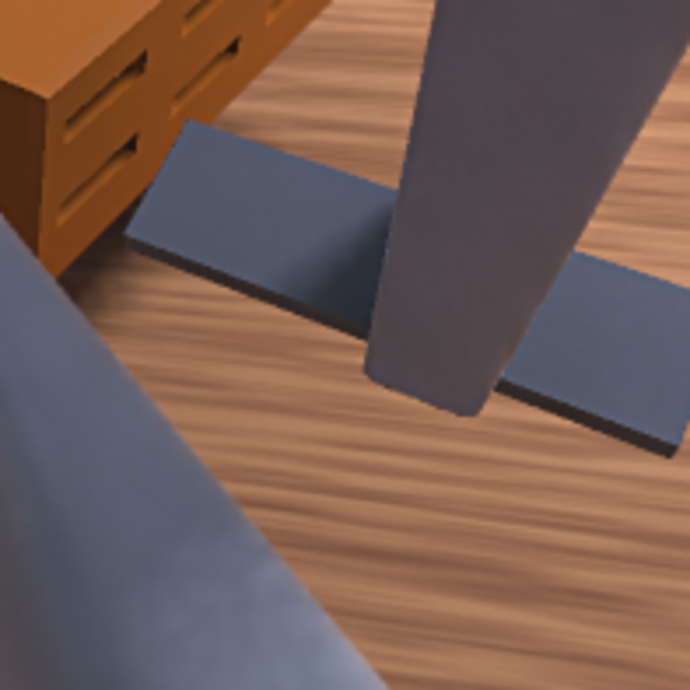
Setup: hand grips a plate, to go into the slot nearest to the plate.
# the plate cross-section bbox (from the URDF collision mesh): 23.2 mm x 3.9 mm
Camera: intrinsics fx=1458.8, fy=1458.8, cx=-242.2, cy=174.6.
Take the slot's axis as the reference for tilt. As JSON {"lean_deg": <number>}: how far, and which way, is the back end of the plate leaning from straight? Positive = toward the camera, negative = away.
{"lean_deg": -6}
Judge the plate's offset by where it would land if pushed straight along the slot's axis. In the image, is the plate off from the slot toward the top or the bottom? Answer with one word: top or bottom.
top
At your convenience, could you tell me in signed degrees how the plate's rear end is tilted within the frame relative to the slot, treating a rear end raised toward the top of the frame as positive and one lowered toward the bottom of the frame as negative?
+2°
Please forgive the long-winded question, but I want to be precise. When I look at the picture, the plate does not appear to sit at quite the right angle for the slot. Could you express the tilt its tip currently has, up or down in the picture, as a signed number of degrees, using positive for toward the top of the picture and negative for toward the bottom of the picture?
-2°
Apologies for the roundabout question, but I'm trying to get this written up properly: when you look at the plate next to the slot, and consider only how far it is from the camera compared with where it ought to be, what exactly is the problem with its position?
It's too close to the camera
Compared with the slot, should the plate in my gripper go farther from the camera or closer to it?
It should go farther from the camera.
